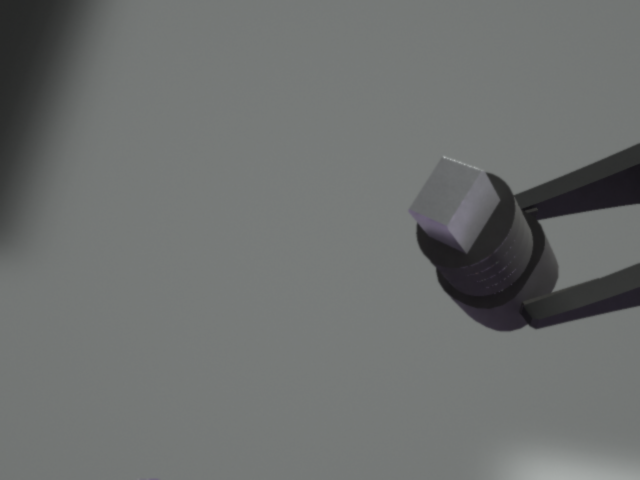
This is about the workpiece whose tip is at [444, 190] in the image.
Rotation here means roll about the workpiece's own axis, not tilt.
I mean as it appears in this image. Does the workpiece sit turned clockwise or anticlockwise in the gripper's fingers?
anticlockwise
